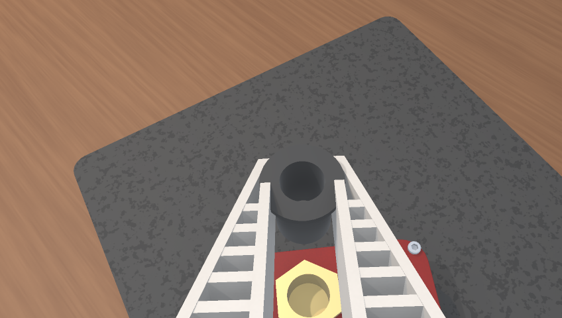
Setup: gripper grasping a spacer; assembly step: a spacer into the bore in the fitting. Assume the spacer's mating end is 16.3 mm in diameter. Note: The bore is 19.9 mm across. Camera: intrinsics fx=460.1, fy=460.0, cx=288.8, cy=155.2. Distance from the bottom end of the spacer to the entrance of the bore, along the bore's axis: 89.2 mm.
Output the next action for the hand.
It's lined up and straight, so guide it straight in.
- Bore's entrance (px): (308, 295)
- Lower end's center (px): (303, 218)
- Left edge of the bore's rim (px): (287, 295)
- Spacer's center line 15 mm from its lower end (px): (302, 195)
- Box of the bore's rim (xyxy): [287, 273, 329, 317]
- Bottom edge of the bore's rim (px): (308, 317)
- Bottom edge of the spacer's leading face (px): (304, 244)
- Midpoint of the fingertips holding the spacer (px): (302, 182)
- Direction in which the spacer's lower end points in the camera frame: [0.04, 0.52, 0.85]
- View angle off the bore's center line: 14°
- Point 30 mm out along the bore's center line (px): (308, 276)
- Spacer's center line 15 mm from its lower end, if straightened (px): (302, 195)
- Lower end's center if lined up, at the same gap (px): (306, 217)
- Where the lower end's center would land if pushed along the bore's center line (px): (306, 295)
